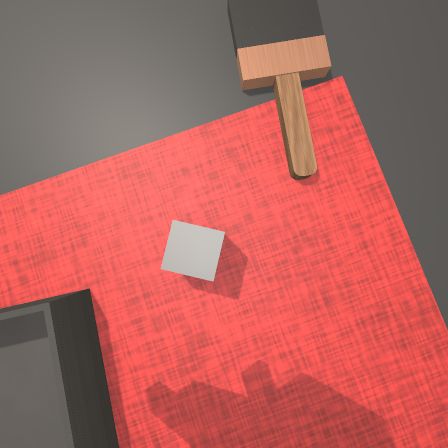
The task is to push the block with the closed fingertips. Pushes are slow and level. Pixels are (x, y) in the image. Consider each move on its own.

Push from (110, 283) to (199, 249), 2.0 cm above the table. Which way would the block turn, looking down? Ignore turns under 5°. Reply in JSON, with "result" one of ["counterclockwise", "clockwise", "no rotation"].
{"result": "counterclockwise"}

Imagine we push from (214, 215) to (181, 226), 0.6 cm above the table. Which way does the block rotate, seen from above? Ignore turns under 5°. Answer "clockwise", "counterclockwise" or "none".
counterclockwise

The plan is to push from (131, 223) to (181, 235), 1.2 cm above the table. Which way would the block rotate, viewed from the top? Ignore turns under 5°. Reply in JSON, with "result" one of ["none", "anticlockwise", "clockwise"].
{"result": "clockwise"}

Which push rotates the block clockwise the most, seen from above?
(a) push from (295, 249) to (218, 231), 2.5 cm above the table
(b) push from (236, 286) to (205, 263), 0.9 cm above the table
(b)
